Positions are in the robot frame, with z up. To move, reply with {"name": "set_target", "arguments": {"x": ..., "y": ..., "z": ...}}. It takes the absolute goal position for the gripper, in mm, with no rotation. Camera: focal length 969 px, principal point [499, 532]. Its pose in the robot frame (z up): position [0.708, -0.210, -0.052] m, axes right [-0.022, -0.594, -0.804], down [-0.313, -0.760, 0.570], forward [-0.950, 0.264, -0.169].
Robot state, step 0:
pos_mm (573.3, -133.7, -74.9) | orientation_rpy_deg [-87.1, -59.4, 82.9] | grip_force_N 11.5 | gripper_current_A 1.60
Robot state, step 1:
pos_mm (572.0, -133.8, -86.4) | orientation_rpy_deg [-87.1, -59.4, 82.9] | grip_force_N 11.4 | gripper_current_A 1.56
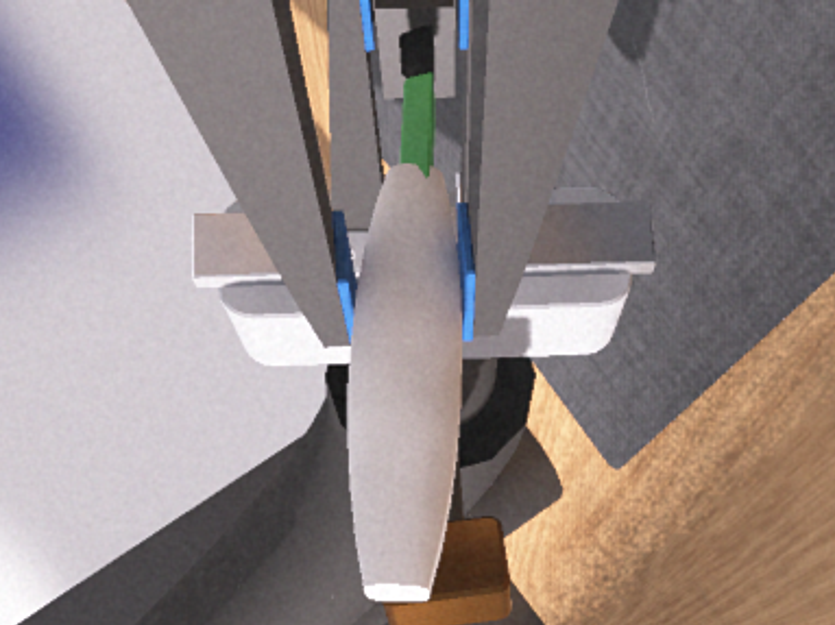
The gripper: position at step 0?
(573.3, -133.7, -74.9)
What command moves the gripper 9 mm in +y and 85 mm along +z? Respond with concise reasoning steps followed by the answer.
Now at (572.0, -133.8, -86.4)
Move by (0.0, 9.0, 85.0)
x: 572.0 + 0.0 = 572.0
y: -133.8 + 9.0 = -124.8
z: -86.4 + 85.0 = -1.4
Final answer: {"name": "set_target", "arguments": {"x": 572.0, "y": -124.8, "z": -1.4}}
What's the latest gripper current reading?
1.56 A
